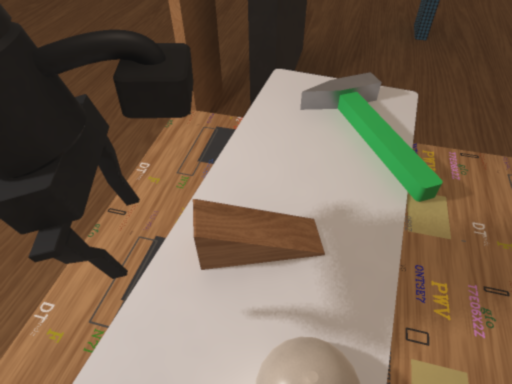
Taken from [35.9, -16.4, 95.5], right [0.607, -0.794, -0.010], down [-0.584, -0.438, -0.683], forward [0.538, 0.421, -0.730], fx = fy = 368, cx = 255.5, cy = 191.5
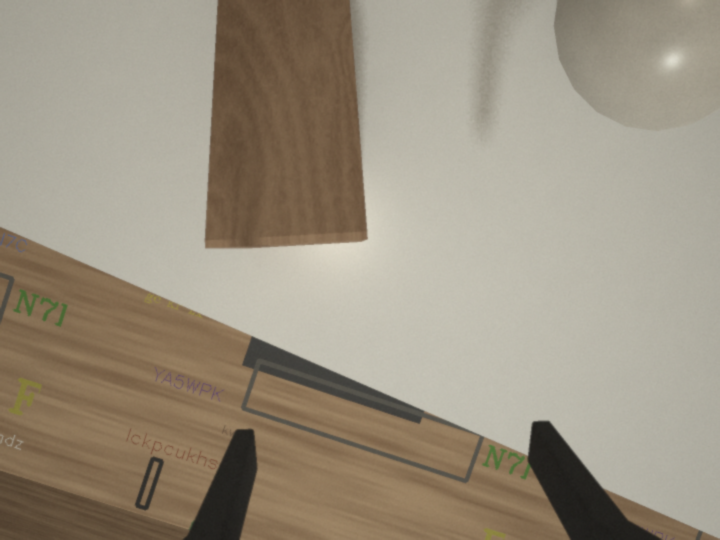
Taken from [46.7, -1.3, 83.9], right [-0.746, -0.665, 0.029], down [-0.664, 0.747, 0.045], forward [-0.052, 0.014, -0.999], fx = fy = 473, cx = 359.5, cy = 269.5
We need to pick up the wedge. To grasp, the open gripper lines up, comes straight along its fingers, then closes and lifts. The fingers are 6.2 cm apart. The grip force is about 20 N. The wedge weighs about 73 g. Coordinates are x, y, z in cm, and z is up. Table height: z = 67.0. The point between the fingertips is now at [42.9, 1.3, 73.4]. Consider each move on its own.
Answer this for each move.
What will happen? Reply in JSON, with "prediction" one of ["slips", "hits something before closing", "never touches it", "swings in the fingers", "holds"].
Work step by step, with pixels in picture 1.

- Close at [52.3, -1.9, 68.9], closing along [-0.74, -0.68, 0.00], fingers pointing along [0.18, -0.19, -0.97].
Open fingertips: [239, 191] and [244, 242]
Their height above the table: 1.9 cm
Way in: a finger hits the wedge at [230, 234].
Answer: {"prediction": "hits something before closing"}

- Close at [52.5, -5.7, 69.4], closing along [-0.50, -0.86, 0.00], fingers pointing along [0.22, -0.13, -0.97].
Open fingertips: [262, 206] and [292, 258]
Their height above the table: 2.4 cm
Way in: clear.
The fingers overlap it by 0.4 cm from their tips.
They meet a corner or a slope.
That's too steep for friction to hold.
Answer: {"prediction": "slips"}

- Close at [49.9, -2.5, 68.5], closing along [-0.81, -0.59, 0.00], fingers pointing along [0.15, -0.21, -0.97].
Open fingertips: [228, 268] and [233, 211]
Their height above the table: 1.5 cm
Way in: clear.
The fingers overlap it by 3.3 cm from their tips.
Width at the pads: 4.3 cm
Once gripped, the pads press on it about 10° from head-on.
Weight: about 73 g
Center of mass: [242, 235]
The pads can hold that.
Answer: {"prediction": "holds"}

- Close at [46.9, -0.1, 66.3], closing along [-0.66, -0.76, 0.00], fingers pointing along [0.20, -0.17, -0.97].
Open fingertips: [188, 234] and [194, 290]
Their height above the table: -0.7 cm
Way in: a finger hits the table at [184, 291].
Answer: {"prediction": "hits something before closing"}

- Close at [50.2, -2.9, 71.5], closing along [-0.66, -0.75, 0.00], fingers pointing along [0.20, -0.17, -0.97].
Open fingertips: [228, 191] and [240, 247]
Their height above the table: 4.5 cm
Way in: clear.
Between the pads: nothing. They close 0.5 cm short of it.
Answer: {"prediction": "never touches it"}

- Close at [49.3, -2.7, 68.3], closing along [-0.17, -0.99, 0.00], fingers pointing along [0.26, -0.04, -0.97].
Open fingertips: [206, 225] and [251, 266]
Their height above the table: 1.3 cm
Way in: a finger hits the wedge at [192, 205].
Answer: {"prediction": "hits something before closing"}
